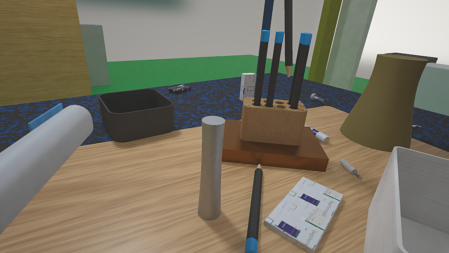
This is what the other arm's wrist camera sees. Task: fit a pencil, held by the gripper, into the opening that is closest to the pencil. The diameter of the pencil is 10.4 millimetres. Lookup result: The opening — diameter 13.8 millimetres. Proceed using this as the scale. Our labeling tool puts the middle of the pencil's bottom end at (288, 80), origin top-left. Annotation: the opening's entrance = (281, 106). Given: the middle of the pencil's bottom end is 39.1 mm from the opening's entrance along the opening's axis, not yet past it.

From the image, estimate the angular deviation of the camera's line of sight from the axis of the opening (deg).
71.8°
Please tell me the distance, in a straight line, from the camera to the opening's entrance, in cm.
34.8 cm
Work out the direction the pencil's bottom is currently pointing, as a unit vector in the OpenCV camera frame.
[0.08, 0.96, 0.27]
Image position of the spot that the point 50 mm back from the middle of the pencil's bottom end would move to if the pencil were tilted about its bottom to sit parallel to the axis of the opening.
(295, 41)
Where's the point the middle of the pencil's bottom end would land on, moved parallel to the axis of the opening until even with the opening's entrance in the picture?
(283, 108)
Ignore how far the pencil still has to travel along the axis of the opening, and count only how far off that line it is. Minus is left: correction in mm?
-3.9 mm
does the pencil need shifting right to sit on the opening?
no
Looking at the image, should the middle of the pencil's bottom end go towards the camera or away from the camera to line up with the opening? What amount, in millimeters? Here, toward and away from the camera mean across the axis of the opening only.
Unclear from this view: probably between 6.0 mm towards and 13.0 mm away. A closer look or another angle would help.
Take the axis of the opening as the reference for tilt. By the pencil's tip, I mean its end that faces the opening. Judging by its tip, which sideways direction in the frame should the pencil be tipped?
Left
